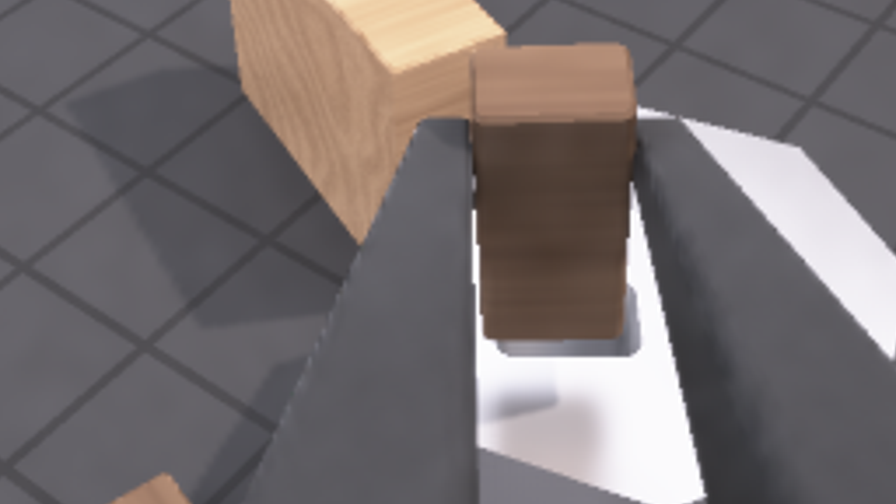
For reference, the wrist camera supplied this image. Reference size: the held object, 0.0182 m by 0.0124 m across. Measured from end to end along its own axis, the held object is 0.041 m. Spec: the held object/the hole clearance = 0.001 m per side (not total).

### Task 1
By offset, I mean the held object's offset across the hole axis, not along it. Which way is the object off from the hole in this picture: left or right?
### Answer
left
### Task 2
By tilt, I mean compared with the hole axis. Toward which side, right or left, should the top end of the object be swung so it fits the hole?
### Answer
right
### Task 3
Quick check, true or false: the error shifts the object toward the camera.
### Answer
True
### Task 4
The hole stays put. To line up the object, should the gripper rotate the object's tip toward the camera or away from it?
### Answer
Rotate the tip 4° toward the camera.
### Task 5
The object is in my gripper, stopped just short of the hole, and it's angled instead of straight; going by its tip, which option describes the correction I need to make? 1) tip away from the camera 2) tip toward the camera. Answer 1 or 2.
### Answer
2
